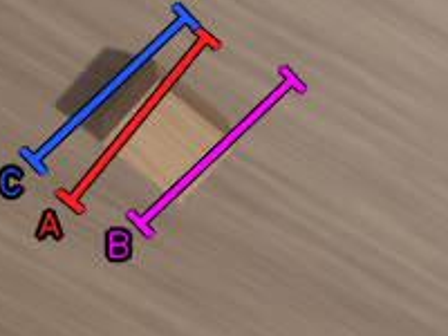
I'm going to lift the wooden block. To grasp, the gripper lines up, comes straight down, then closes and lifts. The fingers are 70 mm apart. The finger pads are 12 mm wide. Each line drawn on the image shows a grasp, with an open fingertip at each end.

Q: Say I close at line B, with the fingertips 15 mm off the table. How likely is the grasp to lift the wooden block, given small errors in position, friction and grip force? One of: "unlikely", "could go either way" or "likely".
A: likely
